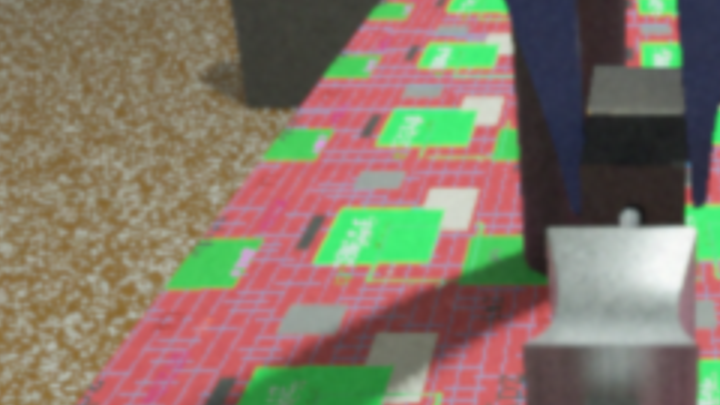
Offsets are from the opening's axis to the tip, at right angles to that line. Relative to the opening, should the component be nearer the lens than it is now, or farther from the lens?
Farther
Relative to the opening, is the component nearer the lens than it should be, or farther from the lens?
Nearer
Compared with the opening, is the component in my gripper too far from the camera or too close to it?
It's too close to the camera.
